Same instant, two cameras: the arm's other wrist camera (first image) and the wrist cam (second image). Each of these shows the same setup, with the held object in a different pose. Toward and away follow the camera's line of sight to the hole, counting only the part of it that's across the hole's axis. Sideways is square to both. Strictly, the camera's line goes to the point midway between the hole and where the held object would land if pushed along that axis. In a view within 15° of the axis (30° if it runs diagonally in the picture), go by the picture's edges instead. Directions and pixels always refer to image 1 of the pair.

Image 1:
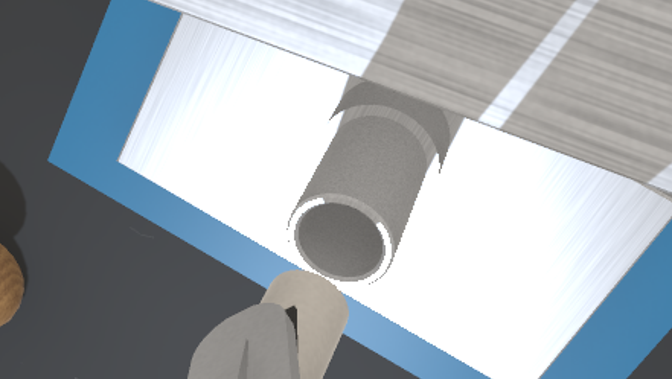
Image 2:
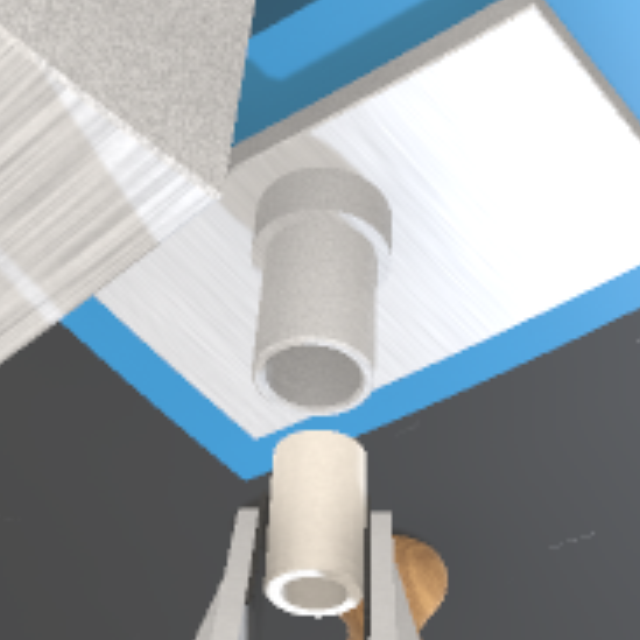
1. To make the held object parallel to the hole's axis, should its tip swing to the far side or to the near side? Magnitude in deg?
far side, 2°

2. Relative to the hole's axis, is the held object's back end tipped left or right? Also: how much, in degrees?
left, 1°

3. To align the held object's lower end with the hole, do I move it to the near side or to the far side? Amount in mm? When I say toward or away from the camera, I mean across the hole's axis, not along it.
near side, 2 mm
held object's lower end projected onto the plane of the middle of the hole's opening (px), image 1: (331, 253)
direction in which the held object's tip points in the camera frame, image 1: [0.32, -0.43, 0.84]
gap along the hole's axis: 12 mm

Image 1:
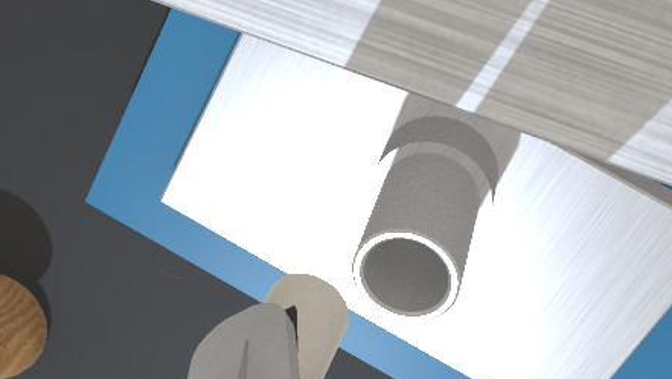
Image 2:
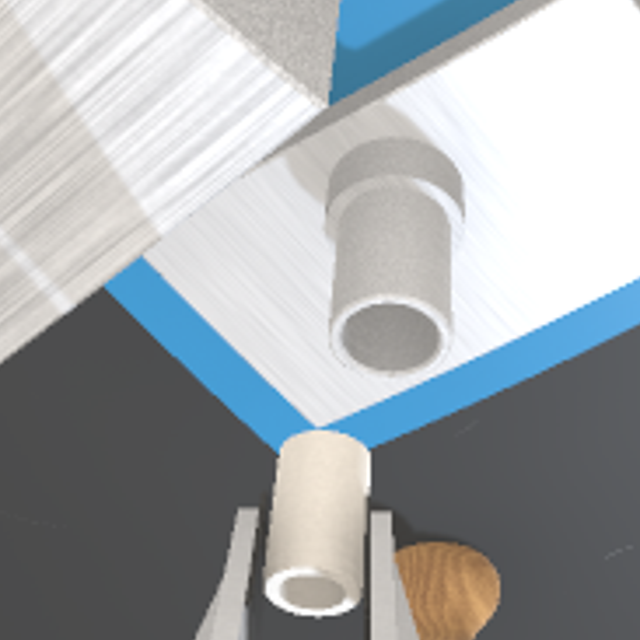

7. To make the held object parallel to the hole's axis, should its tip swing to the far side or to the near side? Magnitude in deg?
far side, 2°

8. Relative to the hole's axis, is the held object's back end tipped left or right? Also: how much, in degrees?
left, 3°
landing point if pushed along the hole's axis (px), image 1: (333, 250)
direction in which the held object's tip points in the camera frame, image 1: [0.32, -0.38, 0.87]
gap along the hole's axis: 14 mm

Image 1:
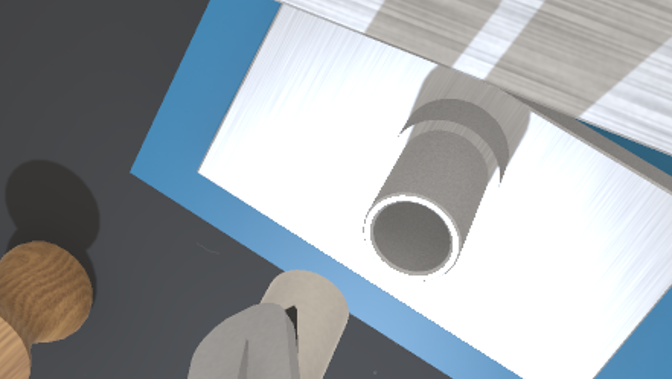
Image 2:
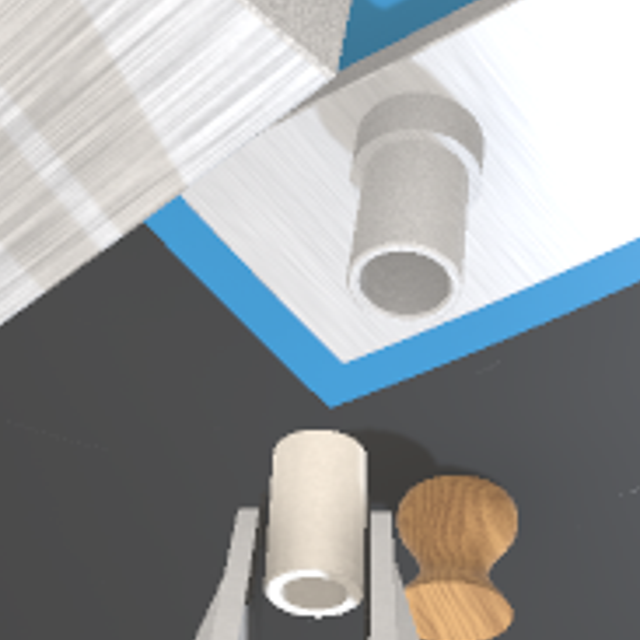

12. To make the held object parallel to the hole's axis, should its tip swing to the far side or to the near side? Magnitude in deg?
far side, 5°

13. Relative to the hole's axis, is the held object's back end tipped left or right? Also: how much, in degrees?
right, 3°

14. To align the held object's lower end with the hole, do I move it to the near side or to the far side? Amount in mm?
far side, 2 mm
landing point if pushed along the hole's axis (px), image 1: (368, 200)
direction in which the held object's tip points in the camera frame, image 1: [0.32, -0.43, 0.84]
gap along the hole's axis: 29 mm

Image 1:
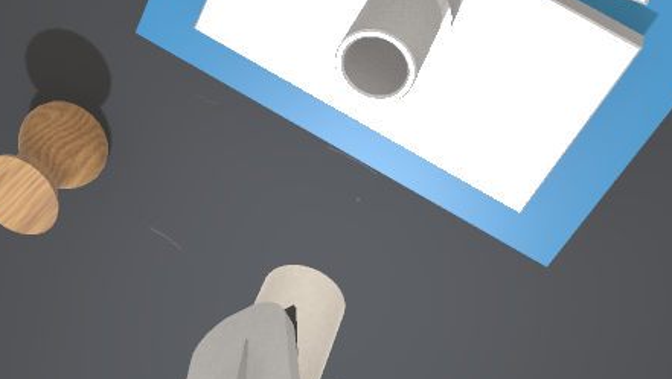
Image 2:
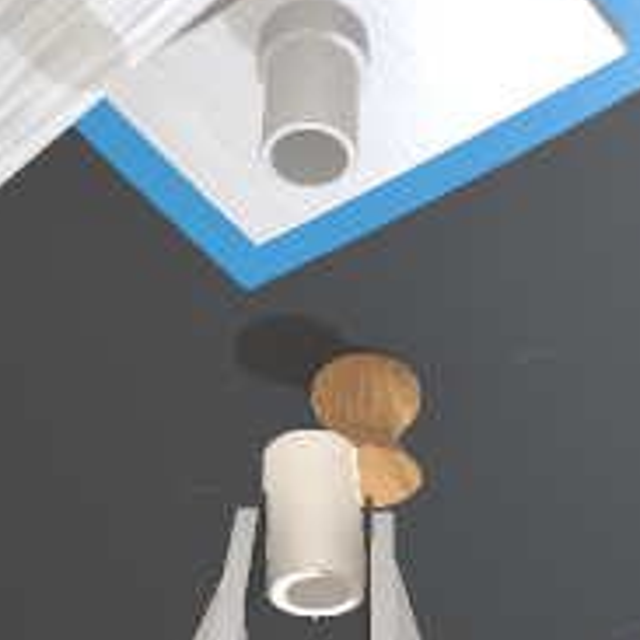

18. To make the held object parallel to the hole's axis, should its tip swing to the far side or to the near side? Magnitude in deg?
far side, 2°

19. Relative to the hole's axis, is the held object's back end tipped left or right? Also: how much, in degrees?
right, 3°

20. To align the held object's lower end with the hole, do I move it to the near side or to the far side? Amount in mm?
far side, 5 mm
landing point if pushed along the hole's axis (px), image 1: (417, 63)
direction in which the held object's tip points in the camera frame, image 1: [0.29, -0.49, 0.82]
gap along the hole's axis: 68 mm

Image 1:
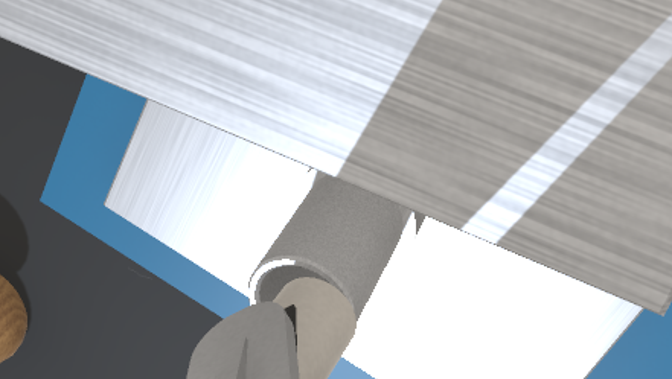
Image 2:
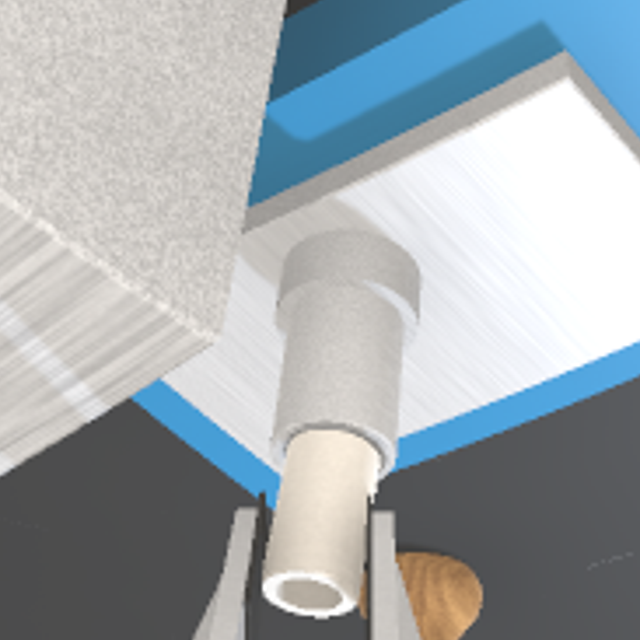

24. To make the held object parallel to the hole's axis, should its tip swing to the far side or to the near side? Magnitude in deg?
near side, 1°

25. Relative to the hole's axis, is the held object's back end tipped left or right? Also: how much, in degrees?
left, 3°

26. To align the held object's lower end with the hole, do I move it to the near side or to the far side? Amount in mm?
far side, 3 mm
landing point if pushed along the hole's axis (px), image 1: (323, 303)
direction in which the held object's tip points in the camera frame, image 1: [0.41, -0.34, 0.85]
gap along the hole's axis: 3 mm
